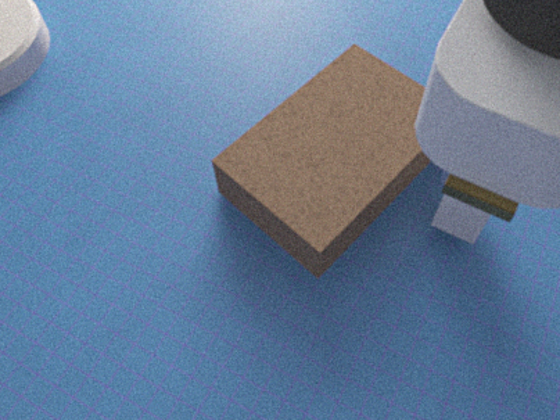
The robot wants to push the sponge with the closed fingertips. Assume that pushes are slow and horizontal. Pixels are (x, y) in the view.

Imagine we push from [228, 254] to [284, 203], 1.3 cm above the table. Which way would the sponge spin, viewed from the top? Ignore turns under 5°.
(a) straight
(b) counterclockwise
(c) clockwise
a
